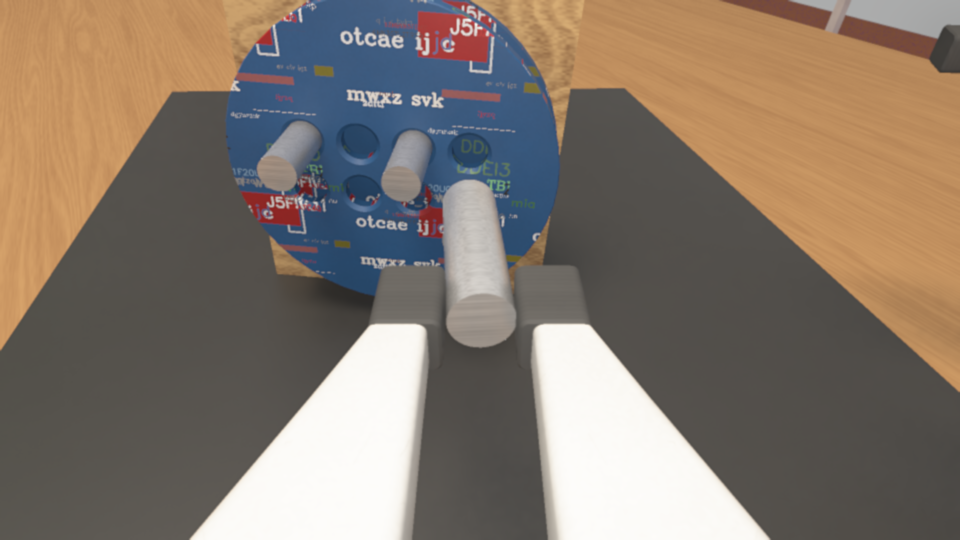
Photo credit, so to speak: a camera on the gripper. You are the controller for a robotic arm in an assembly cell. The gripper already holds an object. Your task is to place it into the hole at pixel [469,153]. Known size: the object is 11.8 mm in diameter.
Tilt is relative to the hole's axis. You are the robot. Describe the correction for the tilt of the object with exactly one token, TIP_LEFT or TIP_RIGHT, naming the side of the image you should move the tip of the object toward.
TIP_RIGHT
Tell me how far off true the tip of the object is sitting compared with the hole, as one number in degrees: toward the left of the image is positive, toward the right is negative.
7°
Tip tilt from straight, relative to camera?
2° away from the camera.
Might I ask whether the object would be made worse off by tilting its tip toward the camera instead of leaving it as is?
No
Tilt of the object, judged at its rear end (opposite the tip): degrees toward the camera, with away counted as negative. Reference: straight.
2°
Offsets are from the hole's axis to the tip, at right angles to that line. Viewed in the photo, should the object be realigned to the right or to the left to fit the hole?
Left
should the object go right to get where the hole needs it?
no
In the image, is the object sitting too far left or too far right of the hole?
Right
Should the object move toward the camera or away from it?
away
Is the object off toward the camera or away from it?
toward
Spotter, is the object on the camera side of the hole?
Yes
